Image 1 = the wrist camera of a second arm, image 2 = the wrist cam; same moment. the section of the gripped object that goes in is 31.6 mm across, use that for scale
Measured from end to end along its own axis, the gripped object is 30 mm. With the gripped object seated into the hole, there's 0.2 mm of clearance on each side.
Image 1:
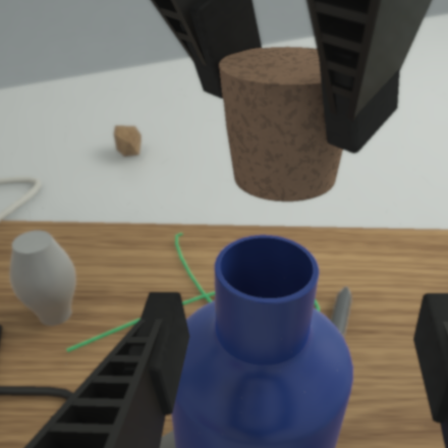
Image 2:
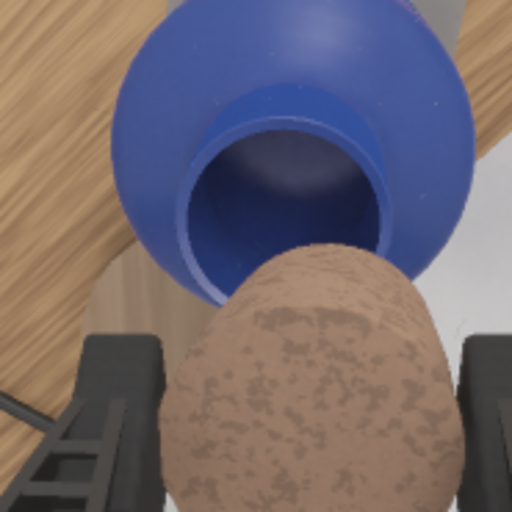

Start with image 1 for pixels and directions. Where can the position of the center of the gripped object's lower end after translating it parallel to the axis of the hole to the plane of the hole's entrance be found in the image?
[275, 282]

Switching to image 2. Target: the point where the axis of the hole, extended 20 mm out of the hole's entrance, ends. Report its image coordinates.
[278, 264]

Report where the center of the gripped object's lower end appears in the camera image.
[329, 346]

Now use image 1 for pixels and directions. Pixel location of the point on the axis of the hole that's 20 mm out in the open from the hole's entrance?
[270, 218]

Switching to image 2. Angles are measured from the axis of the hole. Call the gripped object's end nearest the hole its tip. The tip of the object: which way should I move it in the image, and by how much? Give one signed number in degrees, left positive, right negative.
4°

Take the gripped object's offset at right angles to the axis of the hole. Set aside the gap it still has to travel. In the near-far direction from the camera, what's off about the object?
It's too far from the camera.

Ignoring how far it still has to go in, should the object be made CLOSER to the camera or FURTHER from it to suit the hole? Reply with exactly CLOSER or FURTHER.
CLOSER

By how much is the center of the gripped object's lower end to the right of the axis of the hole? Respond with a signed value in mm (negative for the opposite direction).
+7.8

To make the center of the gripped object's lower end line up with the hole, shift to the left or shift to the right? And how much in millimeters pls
7.8 mm left

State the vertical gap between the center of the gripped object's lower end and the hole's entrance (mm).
40.1

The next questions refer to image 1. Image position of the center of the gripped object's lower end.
[284, 176]

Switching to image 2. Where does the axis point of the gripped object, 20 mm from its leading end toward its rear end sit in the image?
[316, 411]

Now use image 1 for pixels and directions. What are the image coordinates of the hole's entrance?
[266, 265]

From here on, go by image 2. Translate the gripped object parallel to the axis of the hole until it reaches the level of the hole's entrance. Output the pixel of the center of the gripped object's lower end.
[329, 250]

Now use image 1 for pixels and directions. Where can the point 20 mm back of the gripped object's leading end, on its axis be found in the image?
[287, 105]

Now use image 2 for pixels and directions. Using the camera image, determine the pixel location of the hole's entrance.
[283, 224]

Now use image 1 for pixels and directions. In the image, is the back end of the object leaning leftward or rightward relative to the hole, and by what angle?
Leftward, 3°

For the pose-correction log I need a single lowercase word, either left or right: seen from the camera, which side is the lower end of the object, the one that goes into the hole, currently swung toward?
right
